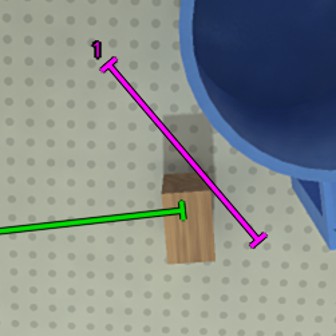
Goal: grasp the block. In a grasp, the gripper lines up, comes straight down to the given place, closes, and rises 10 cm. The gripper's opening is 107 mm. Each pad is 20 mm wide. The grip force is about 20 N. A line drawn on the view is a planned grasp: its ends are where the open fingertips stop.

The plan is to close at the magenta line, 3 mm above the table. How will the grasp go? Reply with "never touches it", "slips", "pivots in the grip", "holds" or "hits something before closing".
slips
